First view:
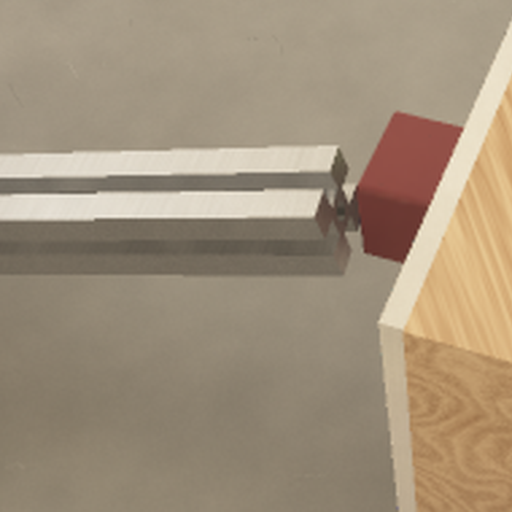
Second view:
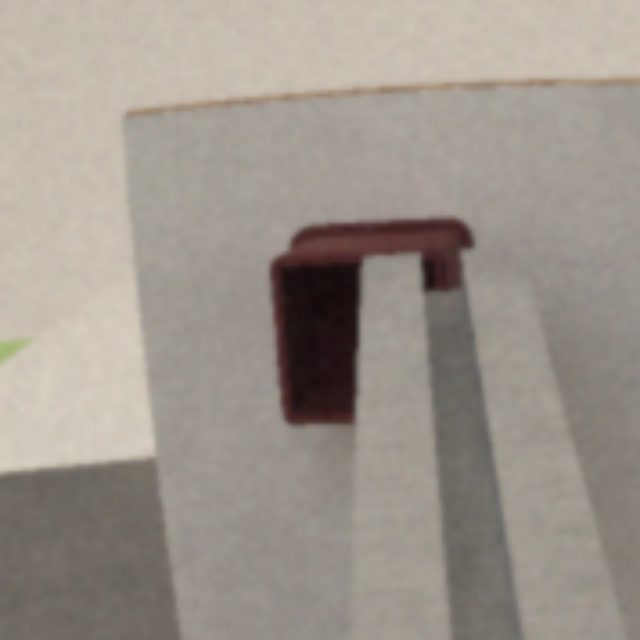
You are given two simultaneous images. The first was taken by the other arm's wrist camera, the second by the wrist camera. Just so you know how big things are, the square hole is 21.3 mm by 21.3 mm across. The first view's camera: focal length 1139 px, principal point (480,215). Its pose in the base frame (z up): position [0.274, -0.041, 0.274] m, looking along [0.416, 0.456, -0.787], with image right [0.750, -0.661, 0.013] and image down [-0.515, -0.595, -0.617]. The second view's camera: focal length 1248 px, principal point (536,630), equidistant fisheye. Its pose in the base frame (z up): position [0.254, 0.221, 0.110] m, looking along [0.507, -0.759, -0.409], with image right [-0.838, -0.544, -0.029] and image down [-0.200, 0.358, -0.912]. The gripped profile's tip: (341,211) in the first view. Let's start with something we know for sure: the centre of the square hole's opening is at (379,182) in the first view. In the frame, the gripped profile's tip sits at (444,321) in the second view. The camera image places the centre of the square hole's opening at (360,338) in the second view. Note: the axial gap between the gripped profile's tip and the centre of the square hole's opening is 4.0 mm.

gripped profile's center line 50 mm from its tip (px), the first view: (137,213)
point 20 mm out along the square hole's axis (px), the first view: (296,161)
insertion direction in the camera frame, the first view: [0.95, 0.25, -0.18]
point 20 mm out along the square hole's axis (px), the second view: (332,369)
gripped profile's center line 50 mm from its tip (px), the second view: (467,523)
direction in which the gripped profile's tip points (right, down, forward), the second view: [-0.11, -0.61, 0.79]
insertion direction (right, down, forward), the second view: [0.03, -0.41, 0.91]
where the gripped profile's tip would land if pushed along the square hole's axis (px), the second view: (447,316)
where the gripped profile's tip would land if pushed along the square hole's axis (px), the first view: (358,215)
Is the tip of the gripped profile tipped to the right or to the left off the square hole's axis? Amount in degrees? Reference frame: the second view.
left, 8.1 deg
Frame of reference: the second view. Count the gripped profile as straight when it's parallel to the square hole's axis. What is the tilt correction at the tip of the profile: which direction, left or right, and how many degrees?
Right, 8.1°
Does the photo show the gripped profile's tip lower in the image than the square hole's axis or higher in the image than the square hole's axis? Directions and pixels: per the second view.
higher
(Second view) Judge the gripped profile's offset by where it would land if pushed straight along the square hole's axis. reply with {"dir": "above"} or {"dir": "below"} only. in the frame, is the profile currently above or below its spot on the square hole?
{"dir": "above"}
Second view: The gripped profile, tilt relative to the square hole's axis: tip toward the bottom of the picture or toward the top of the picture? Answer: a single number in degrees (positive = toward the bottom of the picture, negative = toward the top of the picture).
-13.3
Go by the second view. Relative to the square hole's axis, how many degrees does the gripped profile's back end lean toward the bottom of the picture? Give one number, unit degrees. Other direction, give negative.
13.3
